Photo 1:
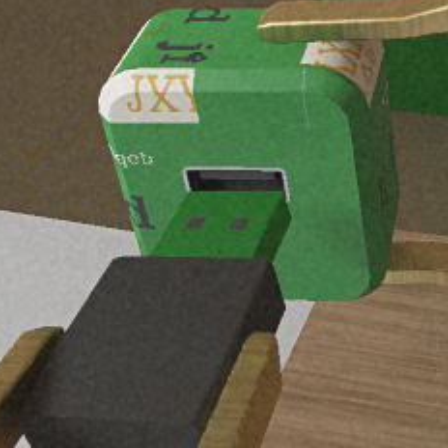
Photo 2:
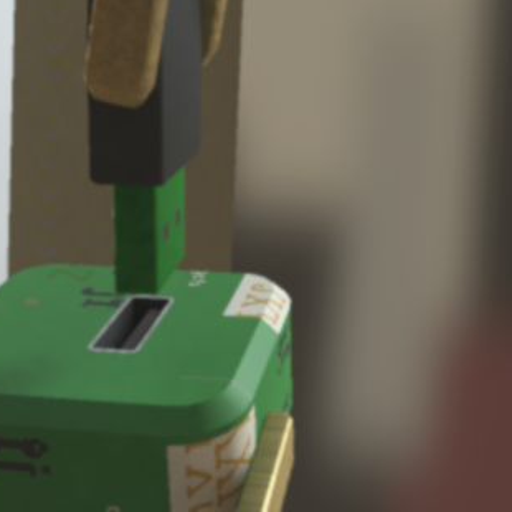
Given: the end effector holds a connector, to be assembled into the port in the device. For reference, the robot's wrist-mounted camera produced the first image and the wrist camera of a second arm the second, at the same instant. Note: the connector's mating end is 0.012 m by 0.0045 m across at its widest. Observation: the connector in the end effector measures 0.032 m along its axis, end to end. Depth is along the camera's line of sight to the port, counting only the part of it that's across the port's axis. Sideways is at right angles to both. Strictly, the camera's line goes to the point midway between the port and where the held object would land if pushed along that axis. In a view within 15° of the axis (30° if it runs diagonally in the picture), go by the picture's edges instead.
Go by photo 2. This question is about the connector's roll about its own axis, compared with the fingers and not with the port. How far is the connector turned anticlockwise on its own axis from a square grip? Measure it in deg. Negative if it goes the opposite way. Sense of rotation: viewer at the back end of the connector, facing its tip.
+5
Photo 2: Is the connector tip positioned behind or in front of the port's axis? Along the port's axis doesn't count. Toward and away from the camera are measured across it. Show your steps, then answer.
Photo 2: tip at (151, 274), port at (133, 322)
Photo 1: tip at (240, 204), port at (236, 184)
Let g be the gap along the axis, d the offset away from photo 2's camera, and s the offset to the right in photo 2
s ≈ 2.3 mm
In photo 2 it looks 4.8 mm out along the axis: 0.89 g + 0.45 d - 0.01 s = 4.8
In photo 1 it looks 1.3 mm across the axis (right is positive): -0.67 d - 0.74 s = 1.3
Solving: g = 7.7 mm, d = -4.5 mm
=> In front
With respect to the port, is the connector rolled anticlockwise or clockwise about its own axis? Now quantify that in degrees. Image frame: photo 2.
5° anticlockwise
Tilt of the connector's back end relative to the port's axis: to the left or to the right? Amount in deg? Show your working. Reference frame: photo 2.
Tip at (151, 274)
10 mm back along its center line: (150, 184)
If it were straight, that would be at (146, 186)
The difference has a component of 4.7 px to the right
At about 9.71 px/mm, that's 4.7 / 9.71 = 0.5 mm
Its back end leans asin(0.5 / 10) = 3° that way, so its tip points to the left
=> 3° right
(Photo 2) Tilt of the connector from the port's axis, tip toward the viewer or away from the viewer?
Toward
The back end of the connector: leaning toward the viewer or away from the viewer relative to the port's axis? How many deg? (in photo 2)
4° away
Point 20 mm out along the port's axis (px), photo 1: (185, 309)
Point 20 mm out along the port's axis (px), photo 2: (122, 155)
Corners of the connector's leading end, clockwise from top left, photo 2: (146, 255), (184, 256), (158, 295), (113, 294)
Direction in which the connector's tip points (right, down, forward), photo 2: [-0.03, 0.99, 0.16]
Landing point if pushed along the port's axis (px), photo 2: (155, 338)
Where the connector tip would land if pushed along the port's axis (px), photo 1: (257, 161)
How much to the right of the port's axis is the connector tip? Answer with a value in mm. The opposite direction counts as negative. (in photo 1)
+1.3
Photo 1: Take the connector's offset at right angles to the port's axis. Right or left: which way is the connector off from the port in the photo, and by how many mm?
Right, 1.3 mm
